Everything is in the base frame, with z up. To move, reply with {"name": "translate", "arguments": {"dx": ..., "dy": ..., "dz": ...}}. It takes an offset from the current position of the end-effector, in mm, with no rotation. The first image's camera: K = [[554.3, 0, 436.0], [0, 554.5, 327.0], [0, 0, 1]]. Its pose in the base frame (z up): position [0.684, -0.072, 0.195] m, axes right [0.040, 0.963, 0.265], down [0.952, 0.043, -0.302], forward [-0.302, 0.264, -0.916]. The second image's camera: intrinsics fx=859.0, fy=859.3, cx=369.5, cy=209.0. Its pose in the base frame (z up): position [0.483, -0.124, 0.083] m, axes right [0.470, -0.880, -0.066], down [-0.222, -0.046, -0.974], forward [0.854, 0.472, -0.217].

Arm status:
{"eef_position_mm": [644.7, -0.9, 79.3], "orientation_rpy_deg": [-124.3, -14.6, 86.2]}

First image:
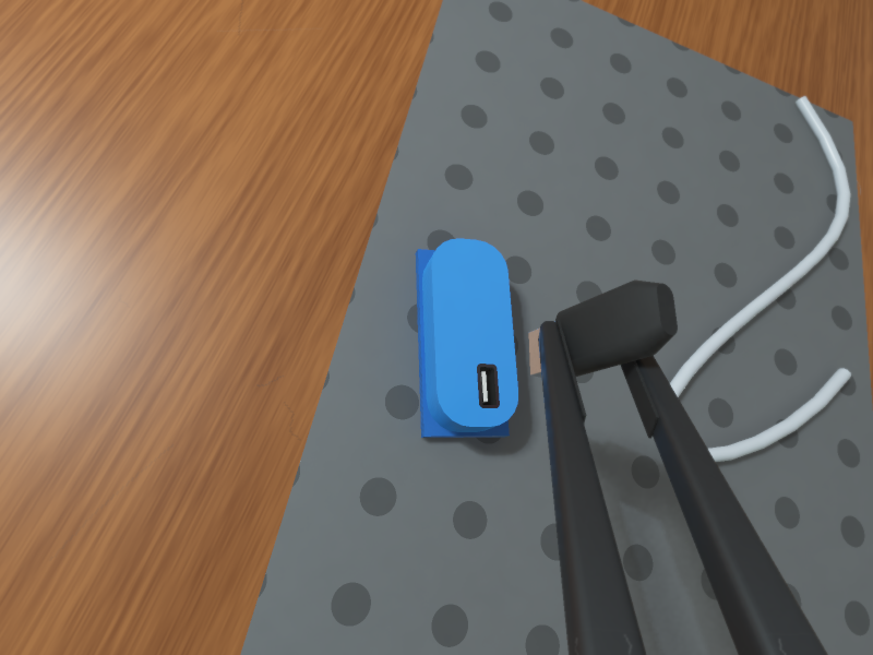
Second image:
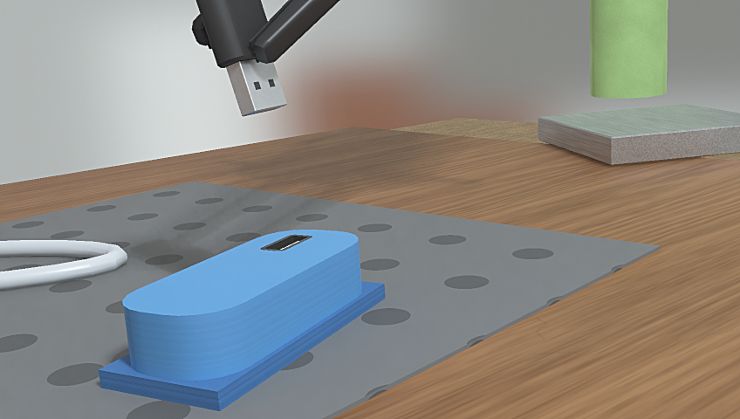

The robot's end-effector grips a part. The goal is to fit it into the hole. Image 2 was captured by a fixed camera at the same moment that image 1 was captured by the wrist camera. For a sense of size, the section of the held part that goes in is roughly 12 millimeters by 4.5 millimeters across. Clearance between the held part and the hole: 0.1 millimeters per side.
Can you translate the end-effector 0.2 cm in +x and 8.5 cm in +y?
{"name": "translate", "arguments": {"dx": 2.0, "dy": 85.0, "dz": 0.0}}
